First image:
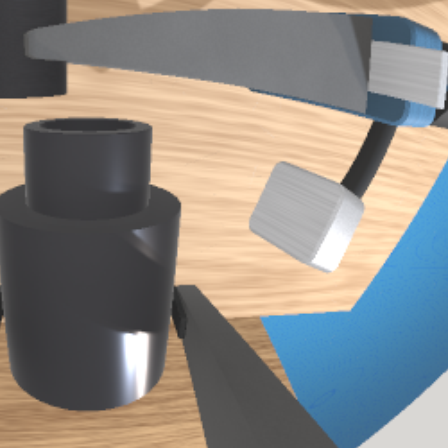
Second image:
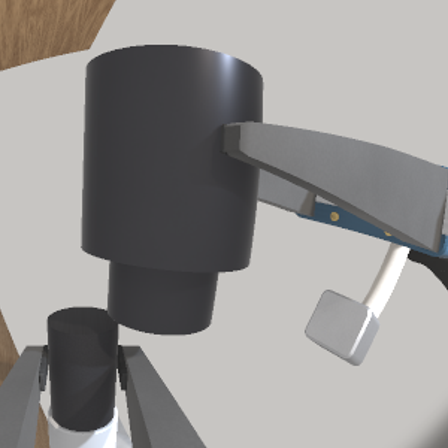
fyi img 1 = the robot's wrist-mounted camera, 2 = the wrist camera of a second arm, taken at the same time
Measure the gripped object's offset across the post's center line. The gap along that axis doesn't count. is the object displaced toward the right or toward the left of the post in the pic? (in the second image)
toward the right
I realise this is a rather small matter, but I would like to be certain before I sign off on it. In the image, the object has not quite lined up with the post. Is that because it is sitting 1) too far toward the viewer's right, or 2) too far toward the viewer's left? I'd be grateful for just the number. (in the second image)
1
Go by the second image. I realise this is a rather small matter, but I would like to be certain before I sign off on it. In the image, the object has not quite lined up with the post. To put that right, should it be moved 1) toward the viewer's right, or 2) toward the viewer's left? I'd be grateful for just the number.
2
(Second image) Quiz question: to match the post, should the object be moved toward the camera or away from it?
Away from it
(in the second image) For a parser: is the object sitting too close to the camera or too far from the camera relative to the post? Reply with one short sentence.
It is too close to the camera.
